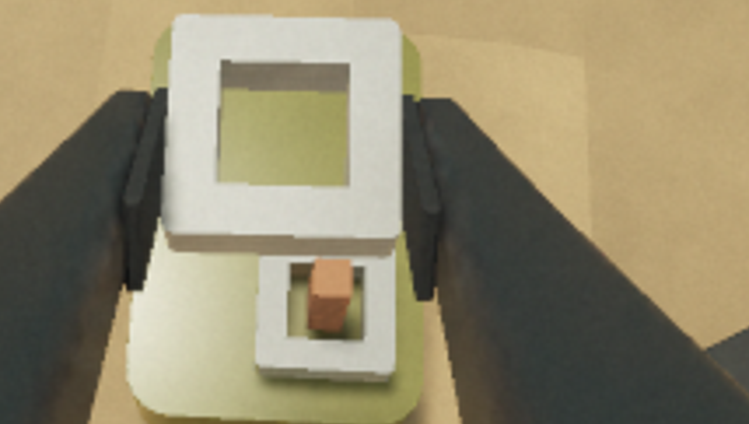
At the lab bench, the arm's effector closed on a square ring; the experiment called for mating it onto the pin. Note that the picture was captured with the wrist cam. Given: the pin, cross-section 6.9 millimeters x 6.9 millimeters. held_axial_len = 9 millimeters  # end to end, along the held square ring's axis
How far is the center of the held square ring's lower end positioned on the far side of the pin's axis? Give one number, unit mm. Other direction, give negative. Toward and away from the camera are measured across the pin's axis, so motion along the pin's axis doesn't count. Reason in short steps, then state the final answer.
Bottom at [282, 149], pin at [333, 277]
Gap along the axis ≈ 79.9 mm
Pushed straight on, it lands at [265, 316]
Its miss has a component of 51.6 px nearer to the camera
Scale that way ≈ 5.37 px/mm
Offset = 51.6 / 5.37 = 9.6 mm
So: -9.6
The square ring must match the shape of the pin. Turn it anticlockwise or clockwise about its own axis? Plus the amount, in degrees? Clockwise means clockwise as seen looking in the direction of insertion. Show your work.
Across its bottom, its midline runs from [172, 146] to [393, 152]
Matched to the pin, that would run from [172, 144] to [393, 153]
So it's rolled about 1° anticlockwise
So: 1° clockwise
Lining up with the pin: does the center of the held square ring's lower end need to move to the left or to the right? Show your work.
Bottom at [282, 149], pin at [333, 277]
Gap along the axis ≈ 79.9 mm
Pushed straight on, it lands at [265, 316]
Its miss has a component of 59.0 px to the left
Scale that way ≈ 5.55 px/mm
Offset = 59.0 / 5.55 = 10.6 mm
So: Right
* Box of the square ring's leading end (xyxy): [166, 45, 394, 259]
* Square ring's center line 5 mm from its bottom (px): [283, 134]
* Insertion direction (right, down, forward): [-0.02, 0.37, 0.93]
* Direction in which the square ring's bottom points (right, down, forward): [0.01, 0.34, 0.94]
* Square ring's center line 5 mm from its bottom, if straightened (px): [284, 133]
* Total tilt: 3°
